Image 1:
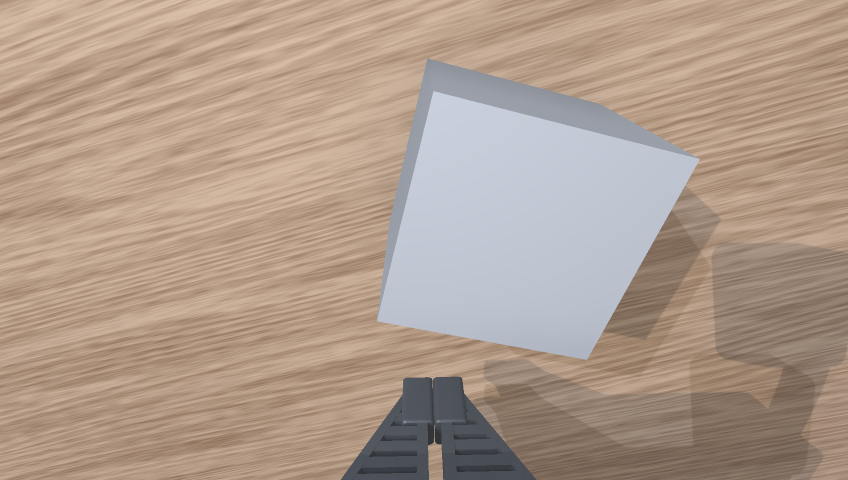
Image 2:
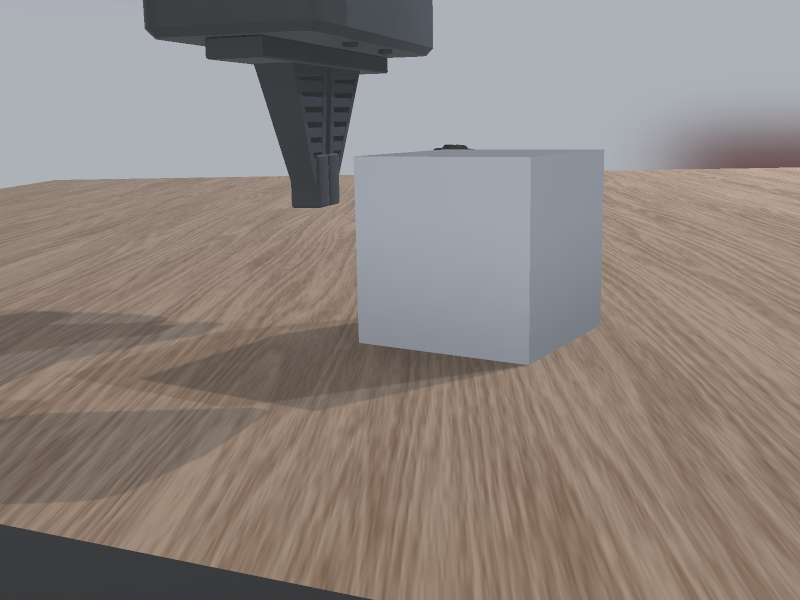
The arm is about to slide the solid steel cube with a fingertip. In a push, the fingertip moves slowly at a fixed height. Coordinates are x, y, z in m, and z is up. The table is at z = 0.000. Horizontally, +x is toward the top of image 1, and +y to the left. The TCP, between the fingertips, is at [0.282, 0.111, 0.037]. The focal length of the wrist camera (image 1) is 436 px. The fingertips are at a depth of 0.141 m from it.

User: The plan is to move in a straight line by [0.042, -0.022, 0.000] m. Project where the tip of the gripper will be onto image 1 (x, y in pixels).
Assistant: [514, 277]

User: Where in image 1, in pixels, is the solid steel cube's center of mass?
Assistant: [501, 198]

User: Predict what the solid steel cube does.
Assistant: It slides, and turns counterclockwise by about 15° (seen from above).
